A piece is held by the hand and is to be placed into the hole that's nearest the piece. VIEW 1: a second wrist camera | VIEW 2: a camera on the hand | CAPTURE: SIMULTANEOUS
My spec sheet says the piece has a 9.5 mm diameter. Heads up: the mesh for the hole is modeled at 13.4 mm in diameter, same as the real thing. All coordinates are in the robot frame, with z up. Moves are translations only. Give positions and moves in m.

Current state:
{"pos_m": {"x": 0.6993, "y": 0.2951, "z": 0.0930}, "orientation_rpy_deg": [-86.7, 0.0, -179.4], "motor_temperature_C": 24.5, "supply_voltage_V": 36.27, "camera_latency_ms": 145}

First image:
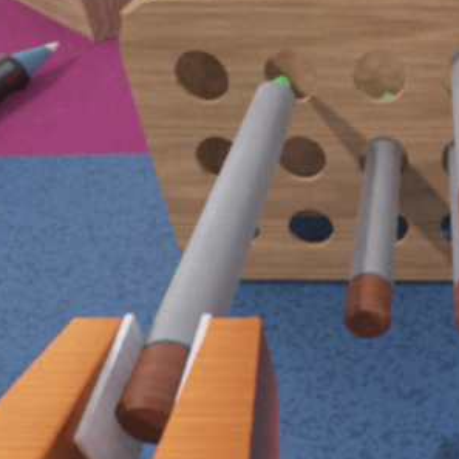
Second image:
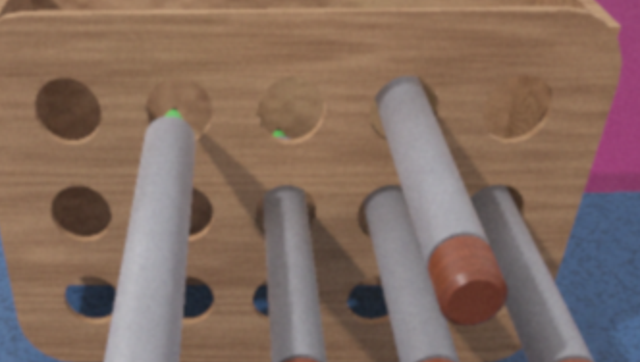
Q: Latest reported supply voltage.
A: 36.27 V

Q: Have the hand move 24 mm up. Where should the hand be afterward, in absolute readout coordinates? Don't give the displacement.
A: {"x": 0.6993, "y": 0.2951, "z": 0.1170}
